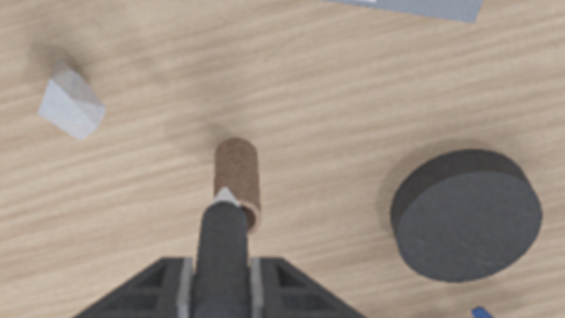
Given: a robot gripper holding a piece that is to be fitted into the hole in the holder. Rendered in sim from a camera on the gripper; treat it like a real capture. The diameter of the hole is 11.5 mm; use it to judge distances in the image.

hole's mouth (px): (237, 219)
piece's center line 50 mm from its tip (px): (222, 250)
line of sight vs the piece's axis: 15°
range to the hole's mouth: 22.1 cm
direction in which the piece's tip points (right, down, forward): [0.00, -0.32, 0.95]
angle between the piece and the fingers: 0°
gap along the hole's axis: 5.0 mm
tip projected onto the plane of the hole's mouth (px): (225, 181)

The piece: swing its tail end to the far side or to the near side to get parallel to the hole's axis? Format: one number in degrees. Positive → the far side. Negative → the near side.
21

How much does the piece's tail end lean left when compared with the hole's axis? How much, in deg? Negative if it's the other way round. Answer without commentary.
0

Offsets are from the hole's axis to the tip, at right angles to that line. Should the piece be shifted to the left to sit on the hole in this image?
No

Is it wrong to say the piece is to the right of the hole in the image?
Yes

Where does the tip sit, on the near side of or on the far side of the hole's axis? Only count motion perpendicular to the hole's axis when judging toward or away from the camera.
near side

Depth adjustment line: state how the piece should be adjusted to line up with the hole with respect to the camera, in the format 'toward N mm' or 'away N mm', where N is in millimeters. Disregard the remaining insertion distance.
away 14.4 mm
